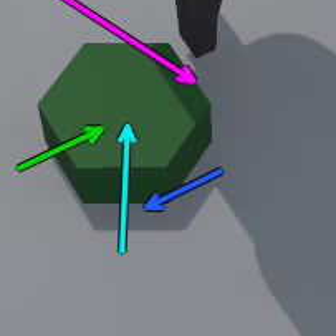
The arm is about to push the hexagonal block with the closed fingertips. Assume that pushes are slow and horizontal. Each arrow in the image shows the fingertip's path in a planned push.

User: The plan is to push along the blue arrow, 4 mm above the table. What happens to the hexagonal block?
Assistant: It slides, and turns clockwise by about 20° (seen from above).
